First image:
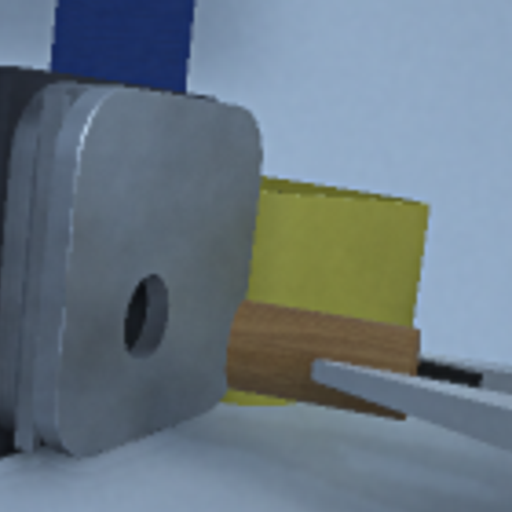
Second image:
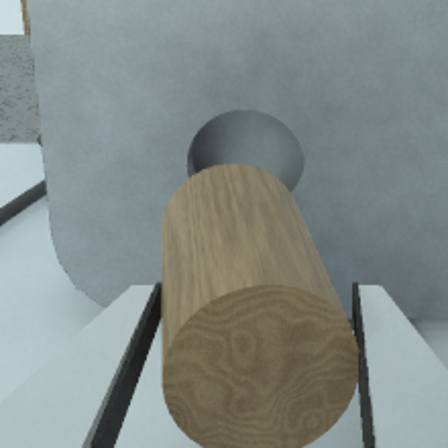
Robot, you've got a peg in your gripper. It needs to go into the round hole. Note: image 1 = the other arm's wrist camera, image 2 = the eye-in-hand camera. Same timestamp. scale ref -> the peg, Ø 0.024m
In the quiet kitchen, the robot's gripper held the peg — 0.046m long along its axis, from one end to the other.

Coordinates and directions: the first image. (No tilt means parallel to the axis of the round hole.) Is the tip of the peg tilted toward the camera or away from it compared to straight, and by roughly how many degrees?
Toward the camera, 10°

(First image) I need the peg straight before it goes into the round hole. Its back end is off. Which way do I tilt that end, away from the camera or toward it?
Toward the camera.

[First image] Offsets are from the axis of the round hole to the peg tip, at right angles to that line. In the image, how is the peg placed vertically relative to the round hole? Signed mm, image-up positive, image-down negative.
-2.0 mm

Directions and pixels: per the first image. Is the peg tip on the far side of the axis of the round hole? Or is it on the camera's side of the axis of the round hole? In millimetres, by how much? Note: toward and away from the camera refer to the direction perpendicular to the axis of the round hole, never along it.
Far side, 0.3 mm

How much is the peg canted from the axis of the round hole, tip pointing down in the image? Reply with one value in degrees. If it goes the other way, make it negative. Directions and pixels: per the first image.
2

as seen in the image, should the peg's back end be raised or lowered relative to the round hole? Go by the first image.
it should be lowered.
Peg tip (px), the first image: (238, 344)
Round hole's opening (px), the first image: (147, 318)
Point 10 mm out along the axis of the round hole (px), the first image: (179, 324)
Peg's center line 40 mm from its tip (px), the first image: (388, 370)
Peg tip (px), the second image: (231, 229)
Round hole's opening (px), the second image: (245, 166)
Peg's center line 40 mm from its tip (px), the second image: (257, 347)
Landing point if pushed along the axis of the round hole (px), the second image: (245, 175)
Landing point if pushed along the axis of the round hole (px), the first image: (146, 325)
